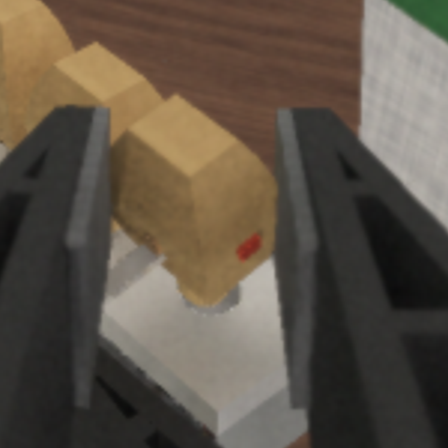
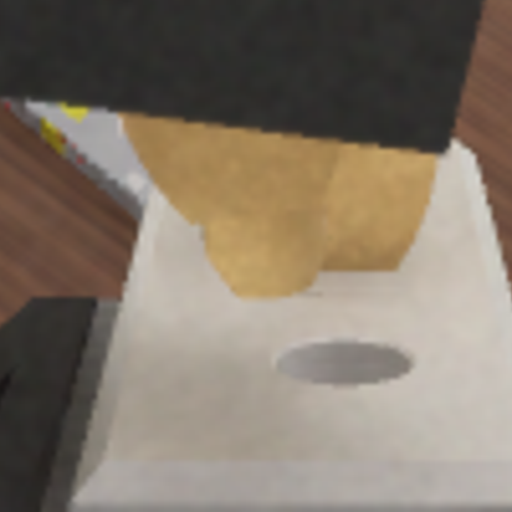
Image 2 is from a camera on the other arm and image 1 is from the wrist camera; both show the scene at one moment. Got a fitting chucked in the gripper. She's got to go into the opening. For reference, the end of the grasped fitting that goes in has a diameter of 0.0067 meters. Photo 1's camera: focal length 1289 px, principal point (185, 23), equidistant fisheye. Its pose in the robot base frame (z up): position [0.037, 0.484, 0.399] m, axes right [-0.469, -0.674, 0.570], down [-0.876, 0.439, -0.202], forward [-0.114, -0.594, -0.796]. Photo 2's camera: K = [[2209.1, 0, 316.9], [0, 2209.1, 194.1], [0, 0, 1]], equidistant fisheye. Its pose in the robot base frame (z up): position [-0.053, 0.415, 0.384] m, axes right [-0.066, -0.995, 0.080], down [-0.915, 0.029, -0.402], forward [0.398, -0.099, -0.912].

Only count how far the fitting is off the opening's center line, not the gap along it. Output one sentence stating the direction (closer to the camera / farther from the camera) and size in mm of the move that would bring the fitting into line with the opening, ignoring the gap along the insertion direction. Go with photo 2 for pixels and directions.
Move it 3.3 mm farther from the camera.
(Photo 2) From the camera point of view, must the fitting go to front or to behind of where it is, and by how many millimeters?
To behind, 3.3 mm
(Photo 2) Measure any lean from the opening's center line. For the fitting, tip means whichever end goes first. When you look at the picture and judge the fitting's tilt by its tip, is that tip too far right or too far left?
The tip is too far right.
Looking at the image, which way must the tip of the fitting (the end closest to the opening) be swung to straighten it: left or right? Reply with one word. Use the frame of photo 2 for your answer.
left
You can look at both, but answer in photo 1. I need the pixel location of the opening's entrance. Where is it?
(210, 290)
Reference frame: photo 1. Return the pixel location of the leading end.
(206, 291)
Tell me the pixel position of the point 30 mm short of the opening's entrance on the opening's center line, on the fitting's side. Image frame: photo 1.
(215, 109)
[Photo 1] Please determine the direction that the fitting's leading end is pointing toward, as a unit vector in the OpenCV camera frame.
[0.10, 0.73, 0.68]
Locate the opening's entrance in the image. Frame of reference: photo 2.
(344, 359)
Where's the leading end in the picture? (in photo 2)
(274, 285)
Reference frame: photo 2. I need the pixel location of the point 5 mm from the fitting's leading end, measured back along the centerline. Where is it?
(259, 197)
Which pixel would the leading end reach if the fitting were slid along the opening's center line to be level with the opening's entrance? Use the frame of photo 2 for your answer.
(274, 380)
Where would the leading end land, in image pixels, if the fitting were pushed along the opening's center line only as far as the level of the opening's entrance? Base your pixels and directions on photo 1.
(206, 320)
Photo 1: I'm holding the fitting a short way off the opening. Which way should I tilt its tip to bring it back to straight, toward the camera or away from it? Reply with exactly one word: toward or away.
toward
